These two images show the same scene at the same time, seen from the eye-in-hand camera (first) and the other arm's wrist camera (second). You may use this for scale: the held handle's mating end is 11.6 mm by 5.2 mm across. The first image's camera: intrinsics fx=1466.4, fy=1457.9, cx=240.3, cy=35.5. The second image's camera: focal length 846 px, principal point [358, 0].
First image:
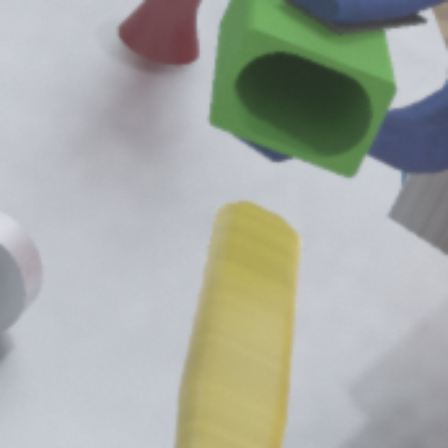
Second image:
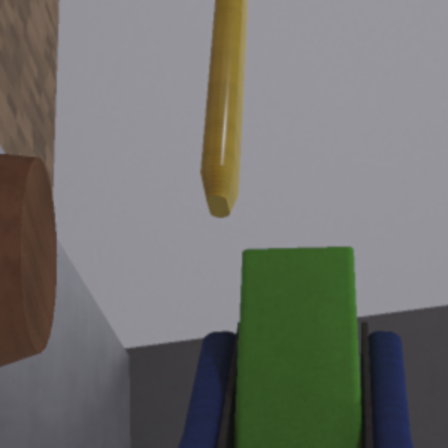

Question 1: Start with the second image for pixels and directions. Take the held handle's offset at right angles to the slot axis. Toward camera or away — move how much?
1.6 mm toward the camera.

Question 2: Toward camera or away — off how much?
1.6 mm away from the camera.

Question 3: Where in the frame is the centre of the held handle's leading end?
[218, 207]

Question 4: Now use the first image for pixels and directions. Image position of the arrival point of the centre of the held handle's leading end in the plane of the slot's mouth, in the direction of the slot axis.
[260, 178]

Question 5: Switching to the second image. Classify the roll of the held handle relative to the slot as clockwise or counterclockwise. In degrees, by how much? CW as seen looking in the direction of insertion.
3.5° clockwise

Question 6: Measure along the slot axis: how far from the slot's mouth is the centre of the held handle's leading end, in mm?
11.7 mm

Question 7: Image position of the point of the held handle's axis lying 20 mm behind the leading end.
[225, 100]

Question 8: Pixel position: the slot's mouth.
[298, 277]

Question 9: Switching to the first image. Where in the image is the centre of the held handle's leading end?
[259, 217]

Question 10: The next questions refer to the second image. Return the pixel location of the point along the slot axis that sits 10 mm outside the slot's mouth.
[298, 212]

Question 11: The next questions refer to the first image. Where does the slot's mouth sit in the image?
[302, 105]

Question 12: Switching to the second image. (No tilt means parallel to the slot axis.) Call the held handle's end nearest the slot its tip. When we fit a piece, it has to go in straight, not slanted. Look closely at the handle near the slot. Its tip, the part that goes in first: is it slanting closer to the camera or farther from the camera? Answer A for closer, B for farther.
A

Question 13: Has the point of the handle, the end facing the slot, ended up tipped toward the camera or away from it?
Toward the camera

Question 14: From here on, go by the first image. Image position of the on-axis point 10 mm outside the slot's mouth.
[303, 134]

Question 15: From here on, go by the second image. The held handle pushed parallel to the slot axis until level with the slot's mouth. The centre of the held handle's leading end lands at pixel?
[213, 282]

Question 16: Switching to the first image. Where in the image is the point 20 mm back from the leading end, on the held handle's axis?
[249, 292]

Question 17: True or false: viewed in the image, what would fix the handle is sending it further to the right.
True

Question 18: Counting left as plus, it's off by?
5.7 mm

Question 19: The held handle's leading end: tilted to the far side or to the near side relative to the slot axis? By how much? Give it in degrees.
1.2° to the far side

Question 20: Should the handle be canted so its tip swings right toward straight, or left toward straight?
Left

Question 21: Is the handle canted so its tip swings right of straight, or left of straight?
Right
